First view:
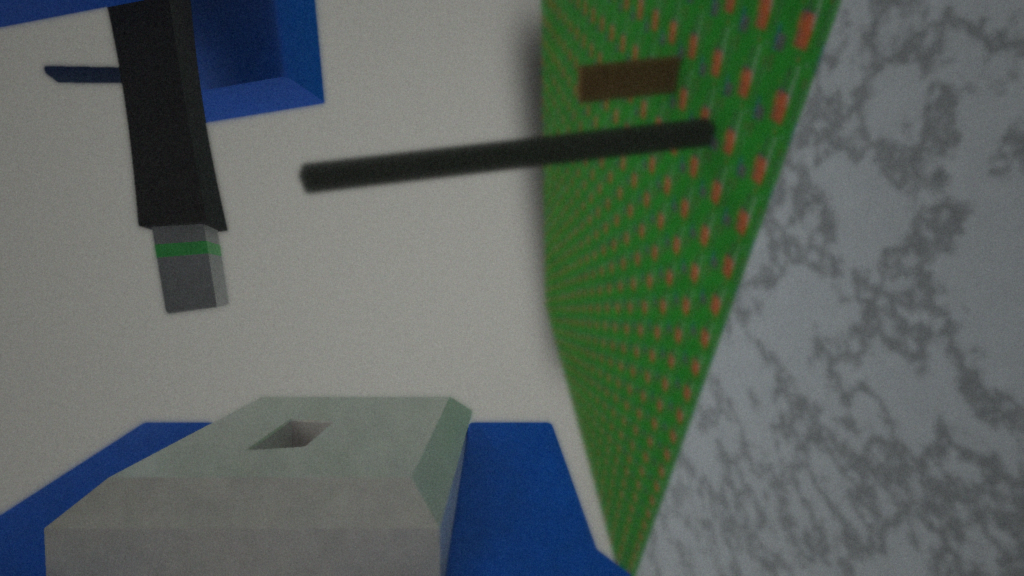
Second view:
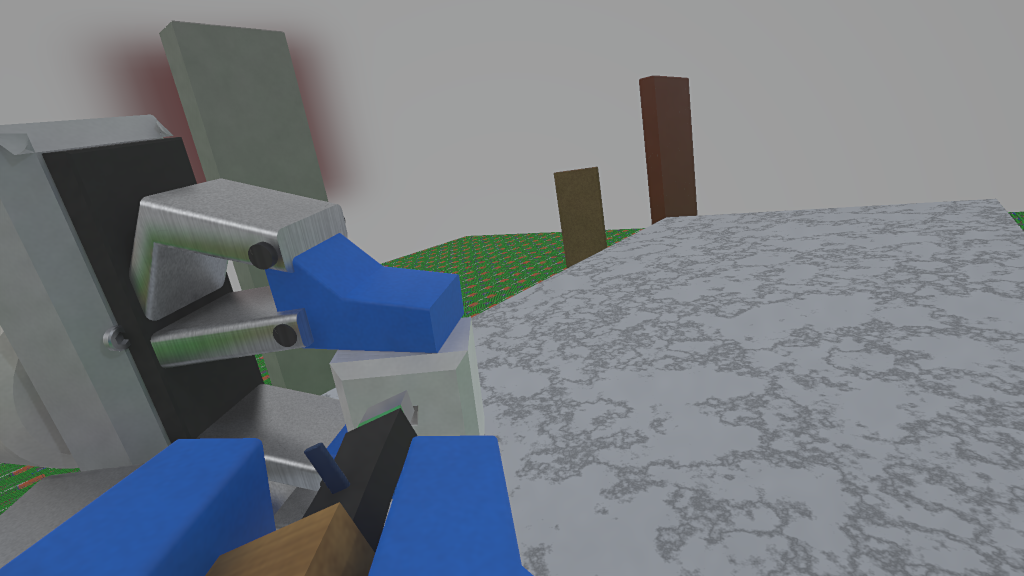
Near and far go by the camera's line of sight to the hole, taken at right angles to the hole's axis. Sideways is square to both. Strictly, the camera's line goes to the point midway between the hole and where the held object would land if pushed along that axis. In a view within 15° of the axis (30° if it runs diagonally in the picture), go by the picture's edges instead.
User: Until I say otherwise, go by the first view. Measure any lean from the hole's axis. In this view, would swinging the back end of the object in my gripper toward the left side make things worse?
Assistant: Yes
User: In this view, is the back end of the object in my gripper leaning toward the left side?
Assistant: Yes
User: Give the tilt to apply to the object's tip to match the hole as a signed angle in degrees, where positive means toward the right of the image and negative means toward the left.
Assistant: -7°
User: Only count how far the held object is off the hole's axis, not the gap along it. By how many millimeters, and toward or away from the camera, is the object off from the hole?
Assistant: 7.2 mm away from the camera.
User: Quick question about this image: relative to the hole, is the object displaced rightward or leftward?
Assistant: It's displaced leftward.
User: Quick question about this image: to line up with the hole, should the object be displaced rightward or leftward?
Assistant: It should be displaced rightward.
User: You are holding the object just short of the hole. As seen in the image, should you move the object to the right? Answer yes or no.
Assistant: Yes
